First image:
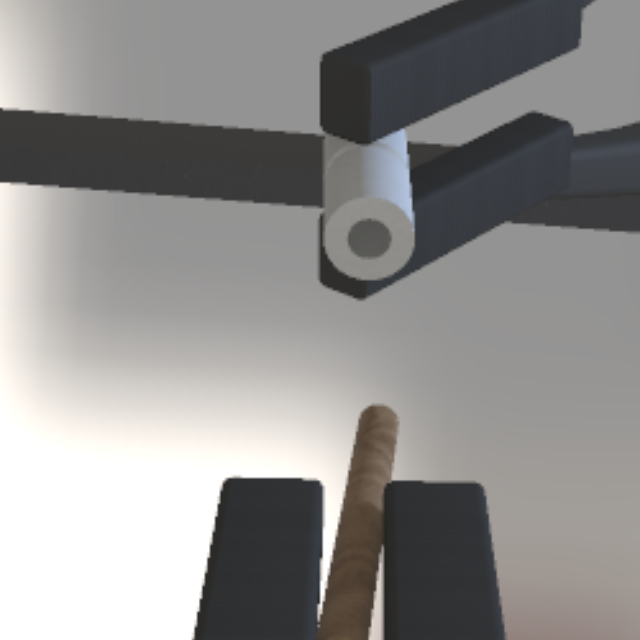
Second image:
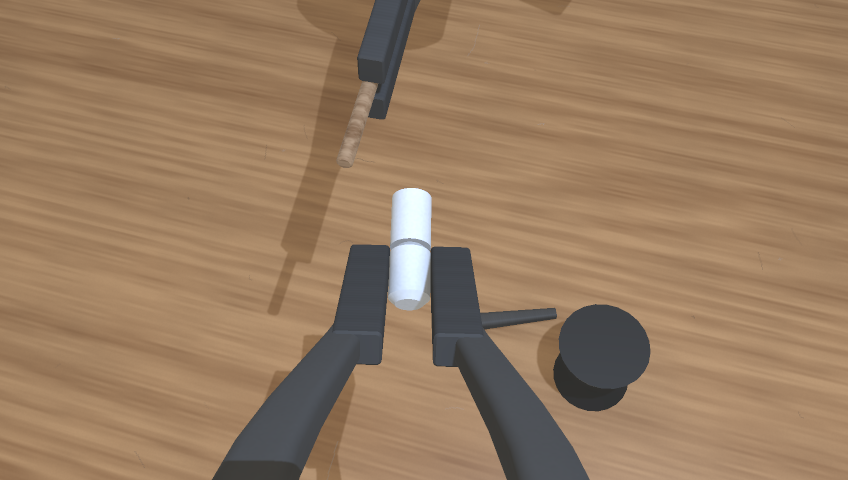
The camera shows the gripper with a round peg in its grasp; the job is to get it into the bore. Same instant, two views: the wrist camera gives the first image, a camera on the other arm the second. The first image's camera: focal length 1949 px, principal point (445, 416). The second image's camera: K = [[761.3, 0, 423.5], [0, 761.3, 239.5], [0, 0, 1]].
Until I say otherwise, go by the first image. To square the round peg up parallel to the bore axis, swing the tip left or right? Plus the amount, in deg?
4° left
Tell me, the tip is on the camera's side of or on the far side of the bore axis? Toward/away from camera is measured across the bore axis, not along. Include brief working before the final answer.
The first image: tip at (379, 421), bore at (369, 239)
The second image: tip at (344, 163), bore at (411, 198)
Let g be the gap along the axis, d the offset away from the first image's camera, and s the offset to the right in the first image
s ≈ 0.2 mm
In the first image it looks 19.5 mm out along the axis: 0.42 g + 0.91 d = 19.5
In the second image it looks 8.2 mm out along the axis: 0.85 g + 0.03 d + 0.53 s = 8.2
Solving: g = 8.9 mm, d = 17.3 mm
=> Far side
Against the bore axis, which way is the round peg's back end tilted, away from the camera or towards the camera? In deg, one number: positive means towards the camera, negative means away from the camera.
10
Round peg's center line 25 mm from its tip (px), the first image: (363, 512)
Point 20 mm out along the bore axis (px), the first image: (372, 326)
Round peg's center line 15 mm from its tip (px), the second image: (358, 120)
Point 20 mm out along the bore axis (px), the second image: (413, 133)
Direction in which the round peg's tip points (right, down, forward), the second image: [-0.19, 0.81, -0.55]
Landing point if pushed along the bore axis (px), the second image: (341, 193)
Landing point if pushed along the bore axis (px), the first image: (377, 381)
